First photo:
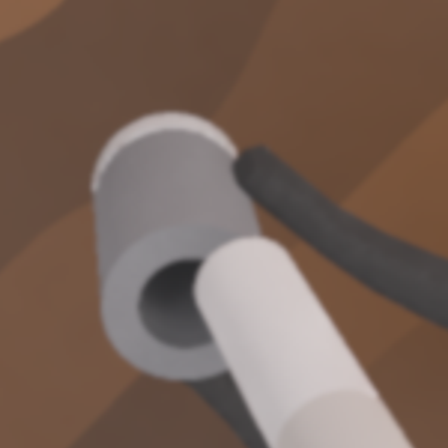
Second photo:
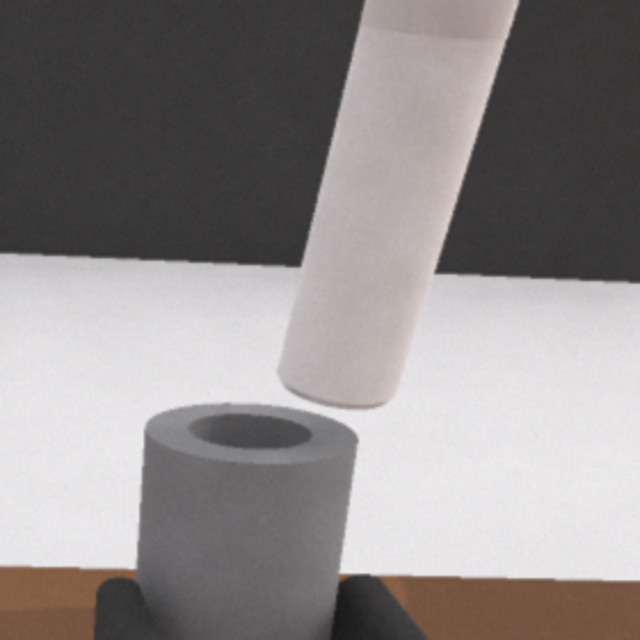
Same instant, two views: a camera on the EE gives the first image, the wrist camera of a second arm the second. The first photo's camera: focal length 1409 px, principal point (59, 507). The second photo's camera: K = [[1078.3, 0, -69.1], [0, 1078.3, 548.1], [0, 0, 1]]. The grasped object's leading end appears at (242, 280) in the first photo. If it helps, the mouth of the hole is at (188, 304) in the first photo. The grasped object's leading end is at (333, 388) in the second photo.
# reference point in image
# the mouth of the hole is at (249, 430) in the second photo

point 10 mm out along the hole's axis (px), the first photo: (194, 339)
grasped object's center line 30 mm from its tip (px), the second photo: (409, 114)
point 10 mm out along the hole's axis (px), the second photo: (257, 347)
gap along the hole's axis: 5 mm
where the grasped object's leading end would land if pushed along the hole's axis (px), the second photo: (328, 431)
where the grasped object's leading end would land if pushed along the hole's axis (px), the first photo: (237, 262)

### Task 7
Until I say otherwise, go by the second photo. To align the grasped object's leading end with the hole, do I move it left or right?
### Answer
left

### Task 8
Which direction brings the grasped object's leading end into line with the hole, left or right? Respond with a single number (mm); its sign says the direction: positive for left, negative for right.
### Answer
9

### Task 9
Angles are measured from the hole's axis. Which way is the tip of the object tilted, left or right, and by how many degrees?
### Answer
Left, 7 degrees

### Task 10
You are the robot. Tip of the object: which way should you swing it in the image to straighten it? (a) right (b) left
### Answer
a

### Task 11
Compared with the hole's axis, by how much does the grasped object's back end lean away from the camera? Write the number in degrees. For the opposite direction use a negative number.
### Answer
-7

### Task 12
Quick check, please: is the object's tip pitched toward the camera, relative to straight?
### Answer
No

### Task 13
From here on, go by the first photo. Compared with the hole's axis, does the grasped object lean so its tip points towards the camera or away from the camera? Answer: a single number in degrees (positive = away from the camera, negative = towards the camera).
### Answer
-4

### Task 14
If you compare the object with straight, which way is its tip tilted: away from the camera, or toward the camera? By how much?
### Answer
Toward the camera, 4 degrees
